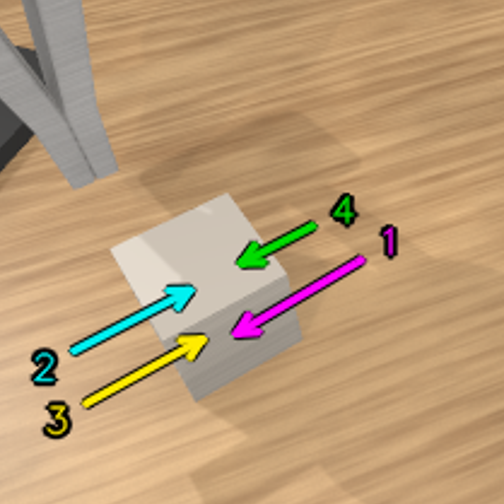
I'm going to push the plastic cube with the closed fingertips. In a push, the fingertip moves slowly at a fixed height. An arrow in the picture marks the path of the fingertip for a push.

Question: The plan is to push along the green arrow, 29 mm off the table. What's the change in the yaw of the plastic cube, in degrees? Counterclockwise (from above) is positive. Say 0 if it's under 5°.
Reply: 0
